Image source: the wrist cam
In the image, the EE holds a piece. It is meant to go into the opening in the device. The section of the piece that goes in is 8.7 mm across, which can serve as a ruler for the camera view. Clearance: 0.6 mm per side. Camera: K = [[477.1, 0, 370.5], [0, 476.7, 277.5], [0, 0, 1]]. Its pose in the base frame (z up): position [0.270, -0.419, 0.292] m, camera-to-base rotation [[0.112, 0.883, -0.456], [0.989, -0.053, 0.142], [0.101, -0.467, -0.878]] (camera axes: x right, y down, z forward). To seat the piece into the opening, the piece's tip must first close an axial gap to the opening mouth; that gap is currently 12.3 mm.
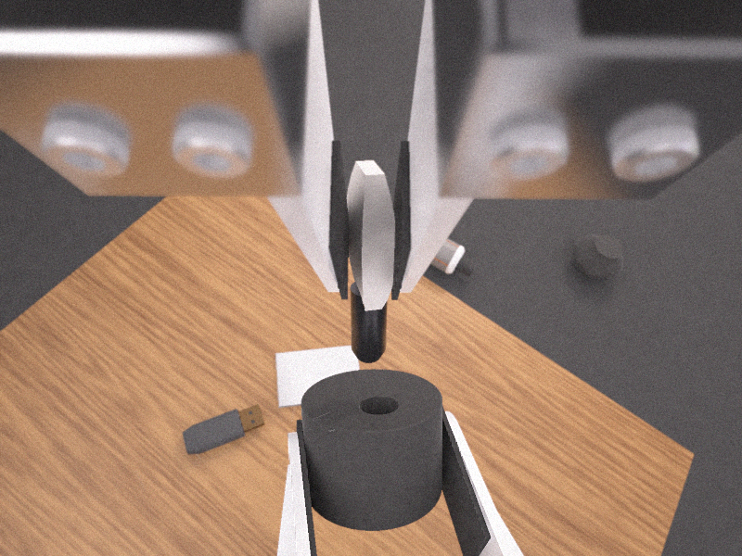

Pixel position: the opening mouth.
(378, 405)

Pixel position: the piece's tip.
(368, 355)

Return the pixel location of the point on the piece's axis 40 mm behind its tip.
(369, 206)

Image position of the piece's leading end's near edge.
(368, 363)

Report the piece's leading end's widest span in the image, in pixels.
24 px

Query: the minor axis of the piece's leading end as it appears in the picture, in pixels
15 px

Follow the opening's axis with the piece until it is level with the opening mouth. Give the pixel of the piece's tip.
(369, 400)

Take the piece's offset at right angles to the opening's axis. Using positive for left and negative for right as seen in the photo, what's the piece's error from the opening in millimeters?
+2.3 mm

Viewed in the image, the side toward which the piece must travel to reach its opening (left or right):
Right

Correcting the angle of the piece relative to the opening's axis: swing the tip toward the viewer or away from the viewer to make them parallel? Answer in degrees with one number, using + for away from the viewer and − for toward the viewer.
-18

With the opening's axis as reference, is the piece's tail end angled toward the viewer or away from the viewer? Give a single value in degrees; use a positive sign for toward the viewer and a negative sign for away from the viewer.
18

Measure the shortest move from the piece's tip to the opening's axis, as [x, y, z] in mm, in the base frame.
[1.8, 2.0, 2.2]

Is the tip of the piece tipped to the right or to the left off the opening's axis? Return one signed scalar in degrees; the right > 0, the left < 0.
-2

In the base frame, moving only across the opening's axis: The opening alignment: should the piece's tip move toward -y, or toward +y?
+y

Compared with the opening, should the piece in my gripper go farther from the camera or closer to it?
It should go closer to the camera.

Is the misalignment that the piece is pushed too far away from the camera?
Yes

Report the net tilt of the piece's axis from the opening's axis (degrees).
18°
